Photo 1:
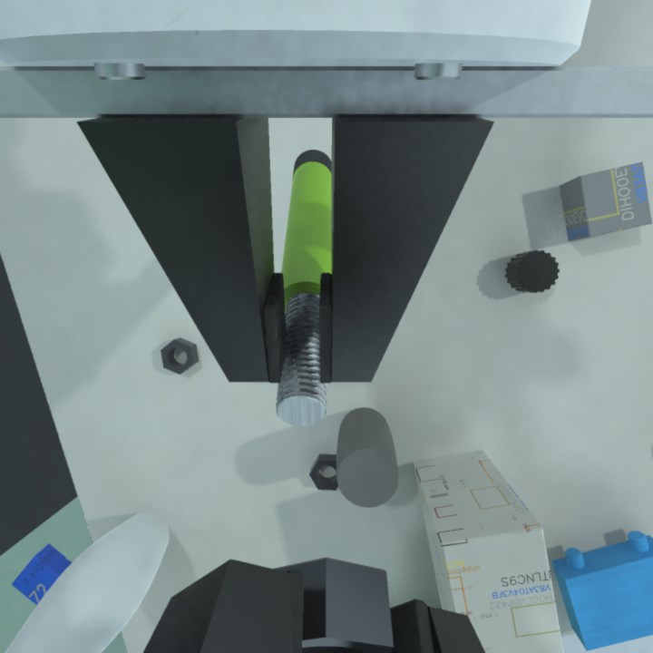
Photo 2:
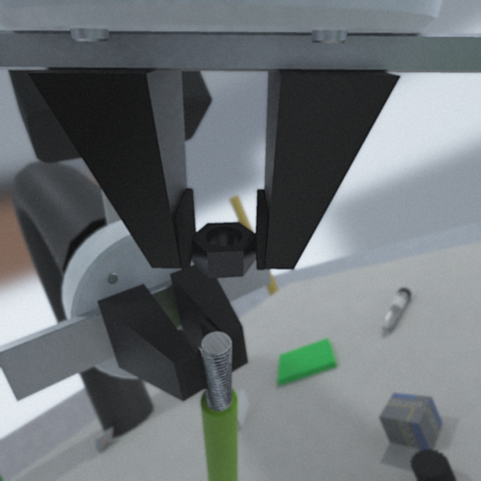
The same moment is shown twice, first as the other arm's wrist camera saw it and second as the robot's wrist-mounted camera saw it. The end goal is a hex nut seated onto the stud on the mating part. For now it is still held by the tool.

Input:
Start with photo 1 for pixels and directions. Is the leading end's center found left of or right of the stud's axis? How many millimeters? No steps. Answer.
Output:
right, 4.7 mm
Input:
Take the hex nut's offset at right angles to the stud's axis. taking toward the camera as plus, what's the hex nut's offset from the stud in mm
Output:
+1.6 mm
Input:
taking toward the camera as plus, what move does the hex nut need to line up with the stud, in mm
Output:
-1.6 mm
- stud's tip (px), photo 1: (301, 412)
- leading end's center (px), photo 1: (326, 580)
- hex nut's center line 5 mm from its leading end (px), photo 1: (325, 622)
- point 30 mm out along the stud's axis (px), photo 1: (292, 587)
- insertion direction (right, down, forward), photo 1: [0.00, -0.68, 0.73]
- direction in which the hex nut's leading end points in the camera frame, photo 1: [0.00, -0.68, 0.73]
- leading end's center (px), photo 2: (224, 261)
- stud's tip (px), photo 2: (216, 342)
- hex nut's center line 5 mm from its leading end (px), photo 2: (224, 246)
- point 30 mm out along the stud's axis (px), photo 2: (212, 267)
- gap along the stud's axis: 29.5 mm
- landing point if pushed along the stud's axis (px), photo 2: (226, 333)
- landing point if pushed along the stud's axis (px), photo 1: (326, 407)
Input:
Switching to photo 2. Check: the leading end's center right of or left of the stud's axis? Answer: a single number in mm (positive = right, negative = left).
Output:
3.4
